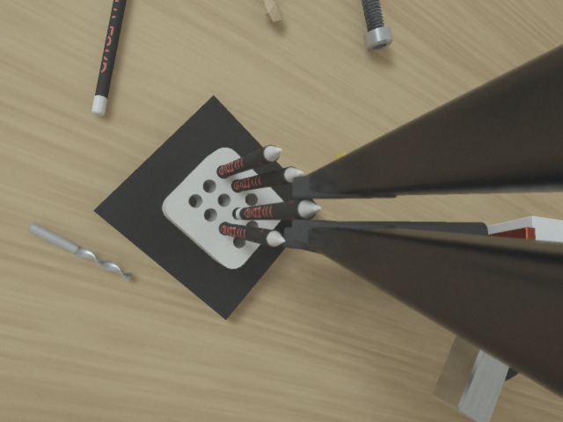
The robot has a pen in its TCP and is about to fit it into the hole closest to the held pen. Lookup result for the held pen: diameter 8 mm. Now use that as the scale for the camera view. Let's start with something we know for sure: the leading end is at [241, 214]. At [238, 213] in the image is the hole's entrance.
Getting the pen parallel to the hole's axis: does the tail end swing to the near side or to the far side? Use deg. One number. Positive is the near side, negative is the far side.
-4.2

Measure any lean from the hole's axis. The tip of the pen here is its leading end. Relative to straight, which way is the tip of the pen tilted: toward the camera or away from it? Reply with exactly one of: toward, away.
away

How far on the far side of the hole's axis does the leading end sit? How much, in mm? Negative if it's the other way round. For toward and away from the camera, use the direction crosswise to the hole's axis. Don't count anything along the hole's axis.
-1.0

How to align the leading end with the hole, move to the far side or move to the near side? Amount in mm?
1.0 mm to the far side

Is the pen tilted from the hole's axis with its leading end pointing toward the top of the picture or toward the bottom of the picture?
down

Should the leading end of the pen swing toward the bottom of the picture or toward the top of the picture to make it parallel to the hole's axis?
up
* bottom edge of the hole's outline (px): [238, 220]
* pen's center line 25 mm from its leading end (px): [250, 213]
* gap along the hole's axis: 9.7 mm
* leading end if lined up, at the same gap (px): [242, 214]
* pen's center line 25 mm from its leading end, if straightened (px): [253, 214]
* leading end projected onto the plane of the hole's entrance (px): [237, 213]
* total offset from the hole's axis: 1.0 mm
